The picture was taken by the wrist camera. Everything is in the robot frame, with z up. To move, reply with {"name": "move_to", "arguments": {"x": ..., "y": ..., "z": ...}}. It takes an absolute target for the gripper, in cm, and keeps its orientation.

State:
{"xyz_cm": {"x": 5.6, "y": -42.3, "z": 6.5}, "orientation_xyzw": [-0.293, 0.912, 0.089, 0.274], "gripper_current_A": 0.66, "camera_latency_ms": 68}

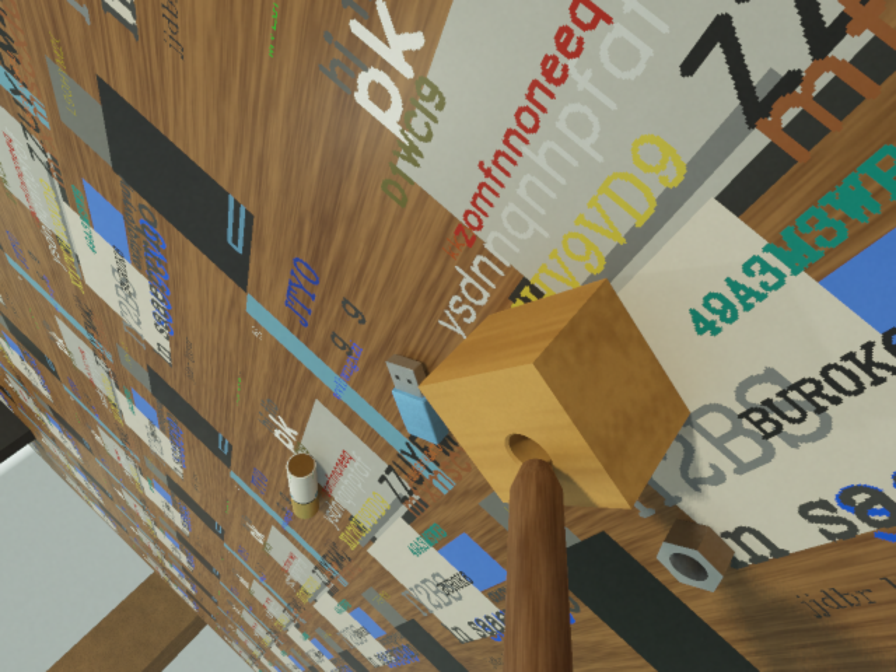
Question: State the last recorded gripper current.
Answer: 0.66 A
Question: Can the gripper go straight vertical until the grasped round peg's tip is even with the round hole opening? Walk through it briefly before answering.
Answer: Now at {"x": 5.6, "y": -42.3, "z": 6.5}
Move by {"x": 0.0, "y": 0.0, "z": -0.2}
x: 5.6 + 0.0 = 5.6
y: -42.3 + 0.0 = -42.3
z: 6.5 - 0.2 = 6.3
=> {"name": "move_to", "arguments": {"x": 5.6, "y": -42.3, "z": 6.3}}
